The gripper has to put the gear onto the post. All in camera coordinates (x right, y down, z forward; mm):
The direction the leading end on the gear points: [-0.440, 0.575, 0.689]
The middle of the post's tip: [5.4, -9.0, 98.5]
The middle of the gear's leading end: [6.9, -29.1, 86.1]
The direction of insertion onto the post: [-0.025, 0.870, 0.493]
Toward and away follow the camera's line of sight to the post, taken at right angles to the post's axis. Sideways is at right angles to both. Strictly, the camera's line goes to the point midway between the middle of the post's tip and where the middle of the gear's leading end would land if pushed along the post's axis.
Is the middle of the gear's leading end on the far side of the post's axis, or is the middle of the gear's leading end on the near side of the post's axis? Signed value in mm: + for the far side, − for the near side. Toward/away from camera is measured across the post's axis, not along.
-0.8
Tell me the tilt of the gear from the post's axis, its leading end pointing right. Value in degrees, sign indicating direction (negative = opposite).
-26.3
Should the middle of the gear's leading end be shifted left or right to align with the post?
Left
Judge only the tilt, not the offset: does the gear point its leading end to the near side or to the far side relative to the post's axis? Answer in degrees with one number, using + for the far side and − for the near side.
18.4
